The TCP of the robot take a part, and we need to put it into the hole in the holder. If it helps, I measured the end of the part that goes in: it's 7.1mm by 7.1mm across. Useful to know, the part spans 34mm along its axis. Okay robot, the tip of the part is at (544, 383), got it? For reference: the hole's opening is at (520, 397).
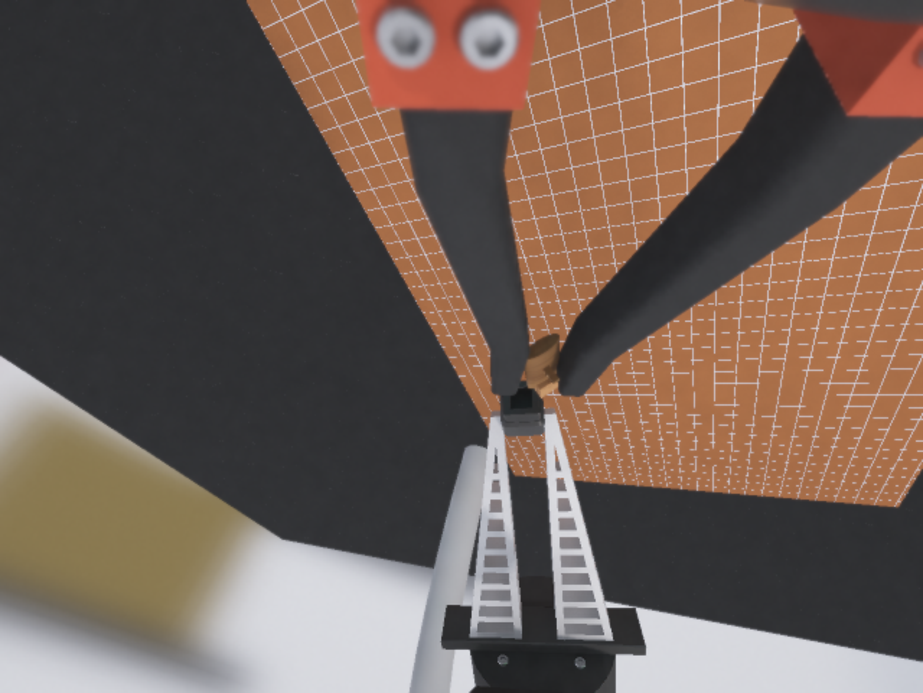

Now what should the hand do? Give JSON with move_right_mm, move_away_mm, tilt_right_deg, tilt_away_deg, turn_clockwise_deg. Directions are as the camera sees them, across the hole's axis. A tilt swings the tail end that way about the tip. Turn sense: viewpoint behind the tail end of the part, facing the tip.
{"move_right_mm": -8.1, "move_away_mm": -0.7, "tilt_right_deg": 2, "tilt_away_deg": 3, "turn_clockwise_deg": 31}
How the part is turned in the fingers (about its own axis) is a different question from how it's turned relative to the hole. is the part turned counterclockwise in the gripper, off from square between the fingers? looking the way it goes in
yes
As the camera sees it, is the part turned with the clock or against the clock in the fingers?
against
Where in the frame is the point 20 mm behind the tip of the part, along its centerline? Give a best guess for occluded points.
(542, 363)
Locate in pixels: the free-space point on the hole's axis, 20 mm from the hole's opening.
(518, 376)
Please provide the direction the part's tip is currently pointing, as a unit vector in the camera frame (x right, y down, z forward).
[0.21, 0.34, 0.92]
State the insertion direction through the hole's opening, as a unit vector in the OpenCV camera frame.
[0.18, 0.40, 0.90]
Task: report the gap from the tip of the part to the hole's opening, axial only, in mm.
11
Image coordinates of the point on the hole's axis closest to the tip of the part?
(519, 387)
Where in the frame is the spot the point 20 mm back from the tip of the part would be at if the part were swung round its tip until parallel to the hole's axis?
(544, 359)
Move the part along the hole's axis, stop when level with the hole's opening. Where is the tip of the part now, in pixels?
(543, 394)
